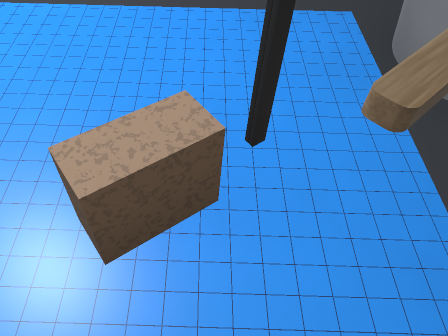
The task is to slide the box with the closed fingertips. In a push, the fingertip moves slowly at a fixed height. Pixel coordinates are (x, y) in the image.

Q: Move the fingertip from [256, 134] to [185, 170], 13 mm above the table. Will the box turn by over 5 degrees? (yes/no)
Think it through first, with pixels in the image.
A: In the image, it goes mostly left.
The center of mass is at [145, 177]. Projected to the push's height, it's at [147, 194].
The push's line passes through the center of mass.
Pushing left, through the center of mass, slides it with almost no turn.
Answer: no
